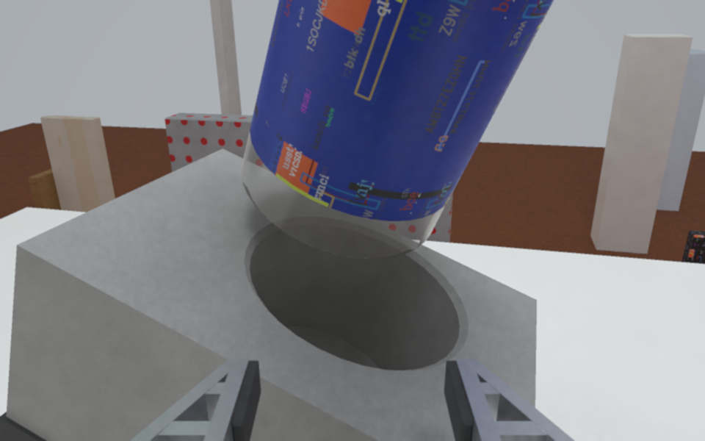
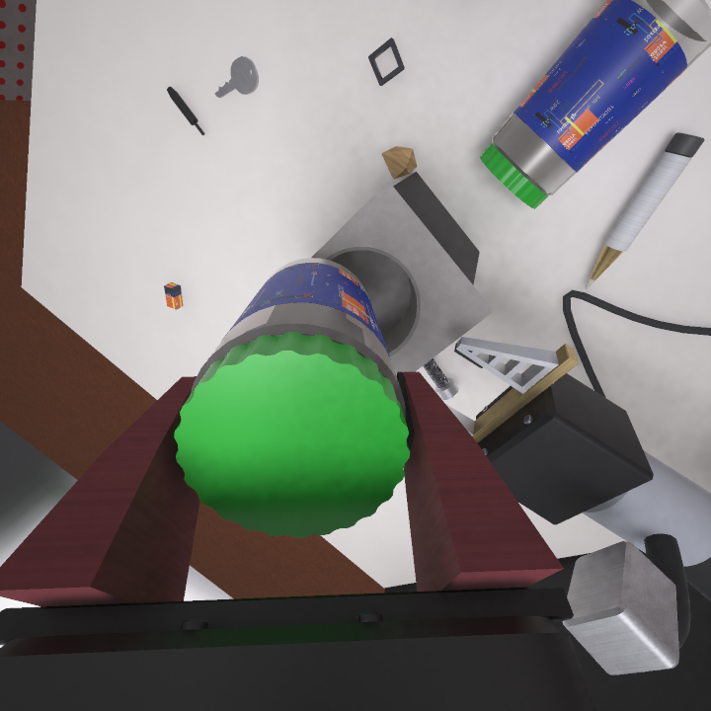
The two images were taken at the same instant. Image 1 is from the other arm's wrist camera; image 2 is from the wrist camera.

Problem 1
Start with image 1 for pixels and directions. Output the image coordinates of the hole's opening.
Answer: (360, 281)
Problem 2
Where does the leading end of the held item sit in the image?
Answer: (339, 193)
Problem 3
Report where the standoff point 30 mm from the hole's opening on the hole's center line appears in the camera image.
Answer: (396, 198)
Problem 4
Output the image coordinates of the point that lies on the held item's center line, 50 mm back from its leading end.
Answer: (392, 47)
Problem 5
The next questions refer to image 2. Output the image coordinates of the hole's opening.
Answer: (360, 308)
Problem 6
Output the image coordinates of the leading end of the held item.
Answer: (314, 315)
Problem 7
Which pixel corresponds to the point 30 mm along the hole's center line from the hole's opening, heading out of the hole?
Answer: (357, 320)
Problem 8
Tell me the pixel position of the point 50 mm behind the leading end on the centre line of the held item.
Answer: (309, 350)
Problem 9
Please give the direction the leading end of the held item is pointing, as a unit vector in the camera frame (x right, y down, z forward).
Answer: [-0.04, -0.42, 0.91]
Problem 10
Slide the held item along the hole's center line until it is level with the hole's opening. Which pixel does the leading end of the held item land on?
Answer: (319, 309)
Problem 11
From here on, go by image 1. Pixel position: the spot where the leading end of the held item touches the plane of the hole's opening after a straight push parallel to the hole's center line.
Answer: (323, 234)
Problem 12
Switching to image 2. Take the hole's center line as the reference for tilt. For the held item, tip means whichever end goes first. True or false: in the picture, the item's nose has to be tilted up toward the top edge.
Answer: False
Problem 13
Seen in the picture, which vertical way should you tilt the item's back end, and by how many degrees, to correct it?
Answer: Up, 5.5°
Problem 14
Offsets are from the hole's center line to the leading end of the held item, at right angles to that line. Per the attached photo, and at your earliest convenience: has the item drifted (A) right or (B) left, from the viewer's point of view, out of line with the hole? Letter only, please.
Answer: B
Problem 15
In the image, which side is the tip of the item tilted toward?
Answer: Left
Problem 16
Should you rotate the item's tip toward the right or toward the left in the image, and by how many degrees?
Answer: Toward the right, 7.1°
